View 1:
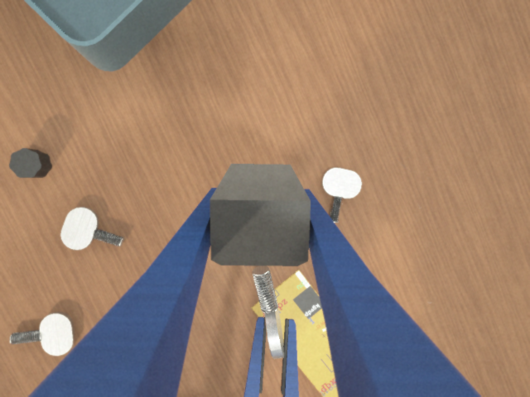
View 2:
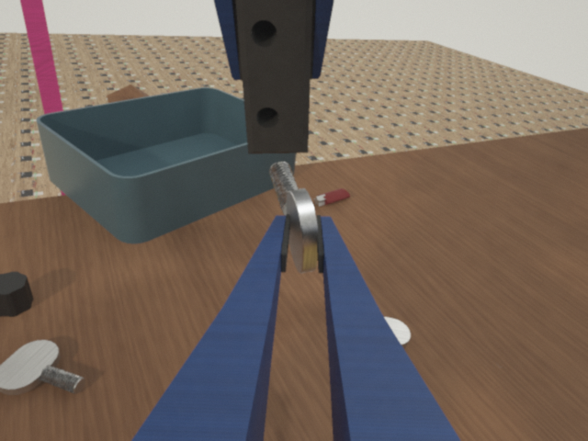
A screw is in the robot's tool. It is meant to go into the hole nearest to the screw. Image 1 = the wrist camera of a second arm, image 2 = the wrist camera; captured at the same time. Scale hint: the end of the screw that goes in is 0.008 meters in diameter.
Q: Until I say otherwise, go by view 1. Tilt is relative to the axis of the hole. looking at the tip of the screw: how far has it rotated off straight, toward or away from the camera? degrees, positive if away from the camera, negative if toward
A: -7°

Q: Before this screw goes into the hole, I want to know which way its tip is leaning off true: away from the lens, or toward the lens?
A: Toward the lens

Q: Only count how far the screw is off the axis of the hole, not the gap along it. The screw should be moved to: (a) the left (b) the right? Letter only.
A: a

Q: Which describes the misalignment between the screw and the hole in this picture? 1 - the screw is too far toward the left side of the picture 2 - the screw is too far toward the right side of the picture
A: 2

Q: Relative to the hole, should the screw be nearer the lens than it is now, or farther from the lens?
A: Nearer

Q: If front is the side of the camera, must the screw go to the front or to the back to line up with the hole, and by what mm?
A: To the front, 7 mm.

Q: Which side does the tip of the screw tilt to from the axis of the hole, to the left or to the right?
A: left

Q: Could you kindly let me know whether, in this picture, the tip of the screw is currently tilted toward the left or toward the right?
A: The tip is tilted toward the left.
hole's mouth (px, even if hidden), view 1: (250, 216)
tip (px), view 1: (260, 270)
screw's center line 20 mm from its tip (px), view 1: (269, 308)
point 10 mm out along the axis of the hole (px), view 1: (250, 240)
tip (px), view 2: (279, 169)
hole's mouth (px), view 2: (267, 117)
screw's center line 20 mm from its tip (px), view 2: (293, 209)
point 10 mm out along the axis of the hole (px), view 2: (267, 131)
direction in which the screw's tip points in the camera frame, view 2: [-0.25, -0.74, 0.62]
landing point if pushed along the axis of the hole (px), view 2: (278, 132)
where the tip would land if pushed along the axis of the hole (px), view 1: (261, 212)

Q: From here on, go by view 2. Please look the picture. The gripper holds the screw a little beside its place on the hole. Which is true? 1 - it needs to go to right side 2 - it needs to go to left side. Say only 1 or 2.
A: 2

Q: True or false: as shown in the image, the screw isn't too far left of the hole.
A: True
